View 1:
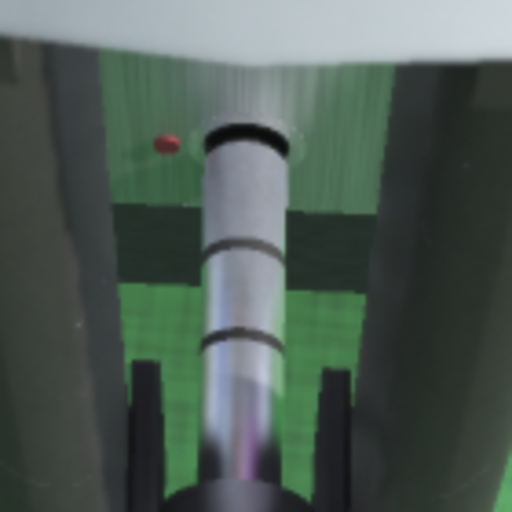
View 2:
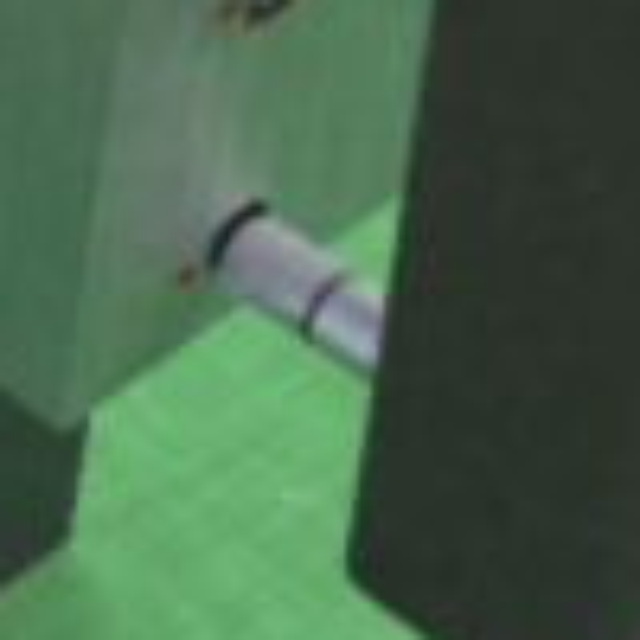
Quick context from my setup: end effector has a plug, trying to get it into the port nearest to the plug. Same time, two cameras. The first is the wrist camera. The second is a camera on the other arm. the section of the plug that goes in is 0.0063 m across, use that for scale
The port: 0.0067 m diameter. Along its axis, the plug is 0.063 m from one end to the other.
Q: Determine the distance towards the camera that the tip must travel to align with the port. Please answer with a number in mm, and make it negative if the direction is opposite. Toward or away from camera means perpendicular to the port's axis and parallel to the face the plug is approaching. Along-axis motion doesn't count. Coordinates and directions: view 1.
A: 1
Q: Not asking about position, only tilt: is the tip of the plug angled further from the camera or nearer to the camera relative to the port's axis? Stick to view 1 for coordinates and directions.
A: Further
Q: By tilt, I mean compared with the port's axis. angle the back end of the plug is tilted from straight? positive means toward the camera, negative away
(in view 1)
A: +3°
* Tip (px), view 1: (245, 156)
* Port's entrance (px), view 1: (246, 146)
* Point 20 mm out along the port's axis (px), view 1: (241, 390)
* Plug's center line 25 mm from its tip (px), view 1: (239, 452)
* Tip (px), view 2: (238, 246)
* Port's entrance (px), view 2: (237, 236)
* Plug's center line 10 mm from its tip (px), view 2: (338, 314)
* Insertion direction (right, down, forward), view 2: [-0.70, -0.52, 0.50]
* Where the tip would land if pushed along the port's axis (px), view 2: (235, 244)
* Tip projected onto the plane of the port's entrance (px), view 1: (245, 152)
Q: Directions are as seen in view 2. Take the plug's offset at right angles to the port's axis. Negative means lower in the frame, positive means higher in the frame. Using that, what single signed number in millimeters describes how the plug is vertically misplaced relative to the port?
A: -1 mm
